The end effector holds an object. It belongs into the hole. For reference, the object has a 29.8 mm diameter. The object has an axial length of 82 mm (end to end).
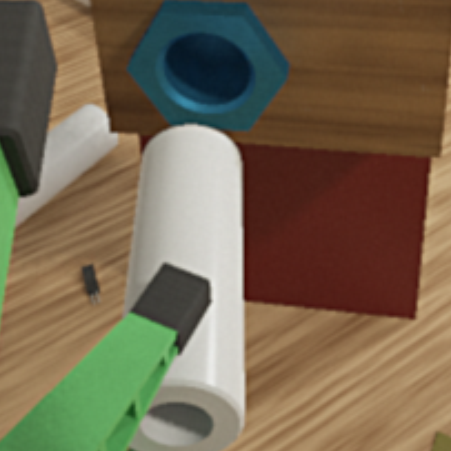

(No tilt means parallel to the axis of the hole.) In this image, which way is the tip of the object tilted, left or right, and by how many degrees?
Left, 9 degrees
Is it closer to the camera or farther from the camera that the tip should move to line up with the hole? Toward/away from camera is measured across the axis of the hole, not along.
closer
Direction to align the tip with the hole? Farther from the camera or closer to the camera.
closer
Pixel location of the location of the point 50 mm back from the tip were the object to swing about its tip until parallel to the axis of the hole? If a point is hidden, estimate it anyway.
(152, 301)
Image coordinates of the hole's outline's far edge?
(196, 106)
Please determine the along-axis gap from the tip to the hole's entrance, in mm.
35.9 mm
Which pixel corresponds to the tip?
(191, 163)
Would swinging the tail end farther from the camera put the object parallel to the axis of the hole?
yes
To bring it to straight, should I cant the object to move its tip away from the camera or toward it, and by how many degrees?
Tip toward the camera, 3°
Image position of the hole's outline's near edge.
(215, 39)
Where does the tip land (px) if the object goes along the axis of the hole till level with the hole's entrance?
(212, 89)
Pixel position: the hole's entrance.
(205, 74)
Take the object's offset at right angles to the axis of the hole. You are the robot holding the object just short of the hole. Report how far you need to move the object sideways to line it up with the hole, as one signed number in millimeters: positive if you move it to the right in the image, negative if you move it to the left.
-3.6 mm
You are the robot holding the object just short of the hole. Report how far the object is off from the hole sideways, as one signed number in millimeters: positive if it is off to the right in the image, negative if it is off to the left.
+3.6 mm
